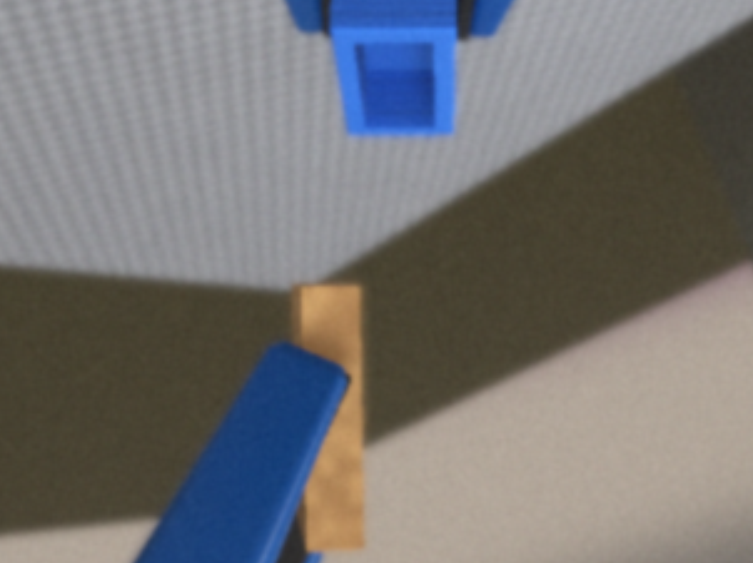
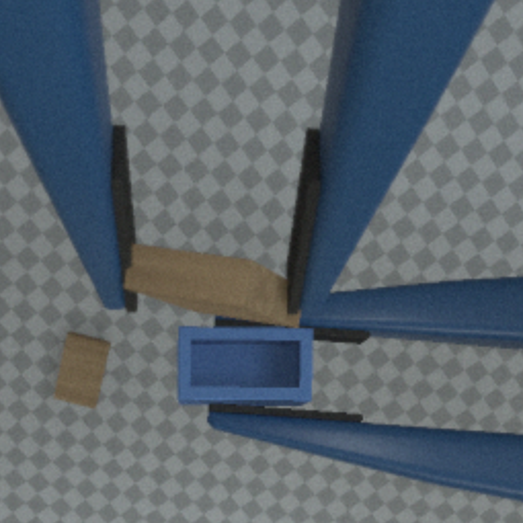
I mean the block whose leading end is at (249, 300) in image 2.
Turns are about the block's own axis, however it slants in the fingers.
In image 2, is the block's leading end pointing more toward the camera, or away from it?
away
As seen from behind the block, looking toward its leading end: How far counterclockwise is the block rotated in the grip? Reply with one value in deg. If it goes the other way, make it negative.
-10
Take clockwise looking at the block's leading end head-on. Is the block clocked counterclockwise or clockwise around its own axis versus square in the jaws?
counterclockwise
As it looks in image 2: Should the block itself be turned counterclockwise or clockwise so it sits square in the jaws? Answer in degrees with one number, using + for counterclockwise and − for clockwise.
+10
